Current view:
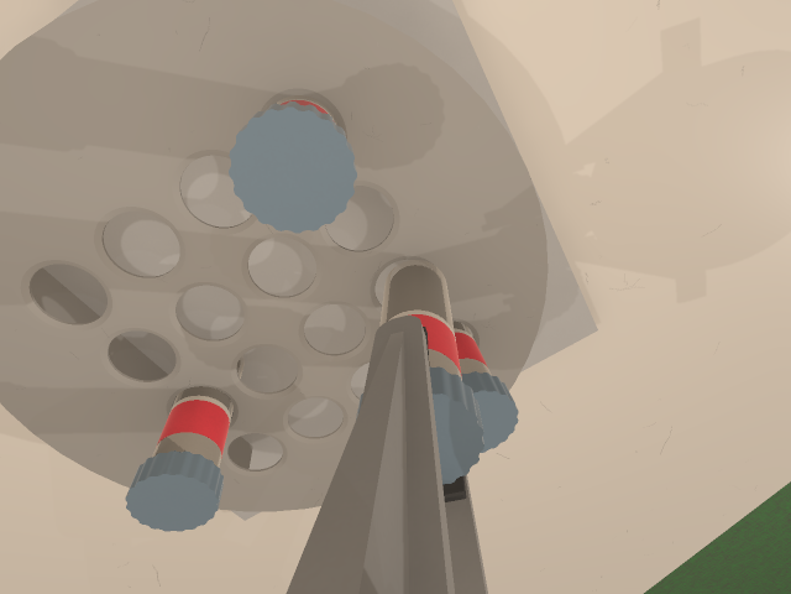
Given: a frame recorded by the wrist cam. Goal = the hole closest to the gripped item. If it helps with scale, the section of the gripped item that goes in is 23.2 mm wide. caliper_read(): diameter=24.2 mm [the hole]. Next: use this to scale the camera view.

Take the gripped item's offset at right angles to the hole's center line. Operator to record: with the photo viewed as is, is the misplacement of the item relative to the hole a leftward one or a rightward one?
Rightward
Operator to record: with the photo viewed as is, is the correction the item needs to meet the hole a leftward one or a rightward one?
Leftward
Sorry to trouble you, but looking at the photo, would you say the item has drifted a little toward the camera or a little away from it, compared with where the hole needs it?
toward
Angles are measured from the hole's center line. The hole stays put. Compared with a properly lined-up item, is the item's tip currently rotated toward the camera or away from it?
The tip is rotated 5° away from the camera.
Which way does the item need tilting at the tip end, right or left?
Left
